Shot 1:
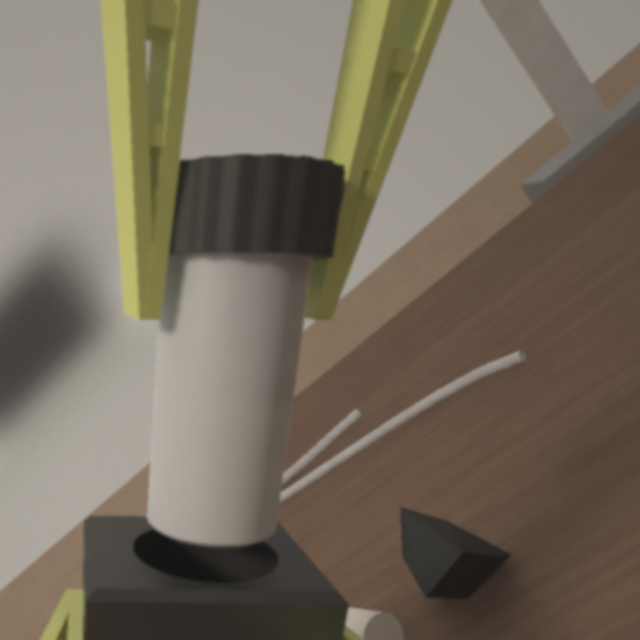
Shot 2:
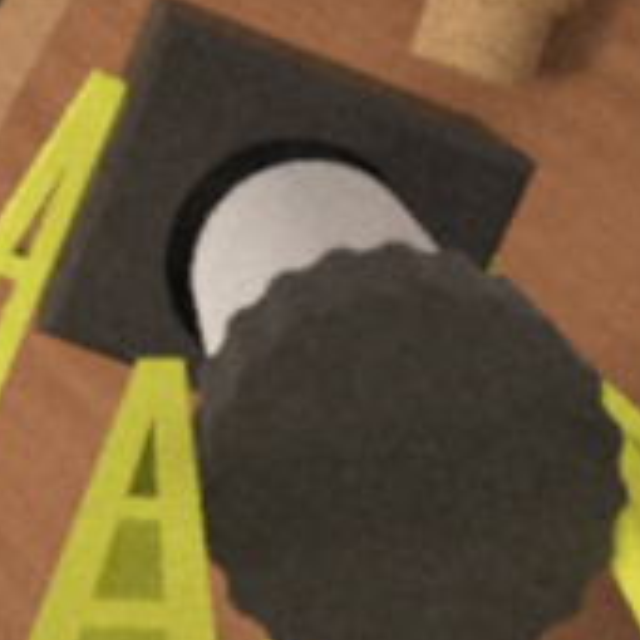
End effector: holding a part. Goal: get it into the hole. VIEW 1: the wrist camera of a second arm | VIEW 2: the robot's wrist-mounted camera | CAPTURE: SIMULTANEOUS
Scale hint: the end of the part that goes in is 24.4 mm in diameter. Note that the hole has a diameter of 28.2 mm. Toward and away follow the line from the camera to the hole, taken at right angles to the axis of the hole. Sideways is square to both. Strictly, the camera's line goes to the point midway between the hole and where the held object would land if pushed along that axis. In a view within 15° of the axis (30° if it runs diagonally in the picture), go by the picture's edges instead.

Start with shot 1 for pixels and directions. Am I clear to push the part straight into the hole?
Yes. It's lined up and straight, so slide it straight in.

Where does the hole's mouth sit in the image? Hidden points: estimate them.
(204, 550)

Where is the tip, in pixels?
(210, 524)

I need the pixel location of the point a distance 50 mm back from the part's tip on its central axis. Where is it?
(236, 244)

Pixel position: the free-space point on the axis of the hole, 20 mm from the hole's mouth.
(213, 451)

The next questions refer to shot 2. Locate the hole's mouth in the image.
(291, 262)

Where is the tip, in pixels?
(307, 271)

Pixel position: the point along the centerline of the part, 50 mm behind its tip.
(388, 440)

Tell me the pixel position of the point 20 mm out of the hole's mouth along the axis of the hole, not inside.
(315, 315)

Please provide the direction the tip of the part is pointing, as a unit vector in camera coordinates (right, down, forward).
[-0.03, -0.21, 0.98]

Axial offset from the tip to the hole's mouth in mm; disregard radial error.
5.1 mm

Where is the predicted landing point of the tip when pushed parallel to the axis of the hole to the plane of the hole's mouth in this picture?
(301, 259)

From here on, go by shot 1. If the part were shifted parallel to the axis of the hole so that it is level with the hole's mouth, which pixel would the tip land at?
(207, 548)
